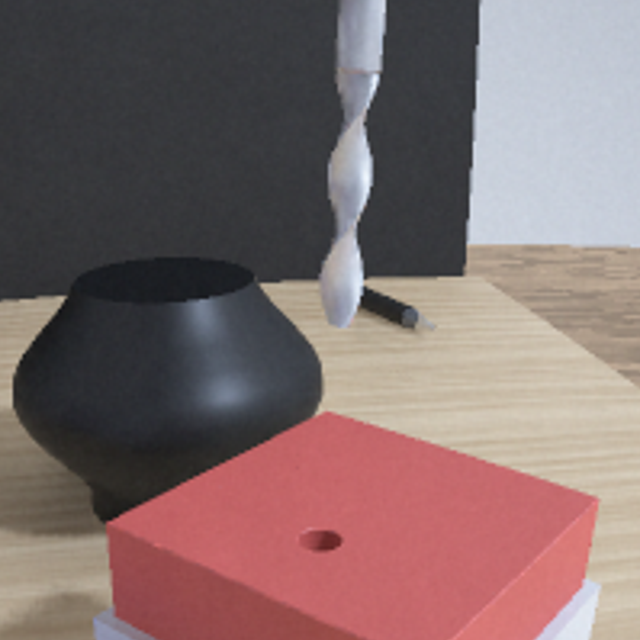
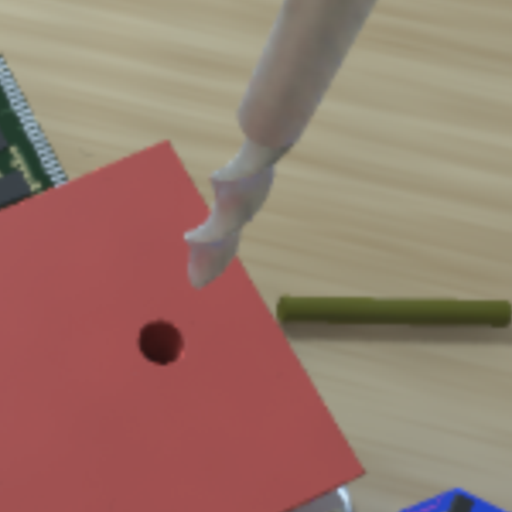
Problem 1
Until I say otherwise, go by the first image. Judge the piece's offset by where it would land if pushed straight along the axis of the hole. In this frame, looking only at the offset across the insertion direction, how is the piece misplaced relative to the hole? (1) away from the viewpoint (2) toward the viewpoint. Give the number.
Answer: 1
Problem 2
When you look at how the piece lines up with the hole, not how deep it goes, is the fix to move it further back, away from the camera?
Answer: No
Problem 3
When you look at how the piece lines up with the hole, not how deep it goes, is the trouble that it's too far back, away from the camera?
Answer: Yes
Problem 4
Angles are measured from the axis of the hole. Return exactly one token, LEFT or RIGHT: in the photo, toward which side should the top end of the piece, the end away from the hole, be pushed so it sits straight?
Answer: LEFT
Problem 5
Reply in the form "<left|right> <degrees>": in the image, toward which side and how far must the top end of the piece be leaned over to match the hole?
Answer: left 3
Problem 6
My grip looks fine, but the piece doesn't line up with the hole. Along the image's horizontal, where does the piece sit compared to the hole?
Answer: To the right of it.
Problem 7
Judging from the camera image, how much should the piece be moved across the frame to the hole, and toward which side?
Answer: 1.8 mm toward the left
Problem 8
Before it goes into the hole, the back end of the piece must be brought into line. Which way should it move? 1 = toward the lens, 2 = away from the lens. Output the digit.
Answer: 1
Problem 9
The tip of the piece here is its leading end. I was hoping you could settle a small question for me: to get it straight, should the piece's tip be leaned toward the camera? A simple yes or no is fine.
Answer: No
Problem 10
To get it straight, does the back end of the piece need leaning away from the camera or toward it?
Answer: Toward the camera
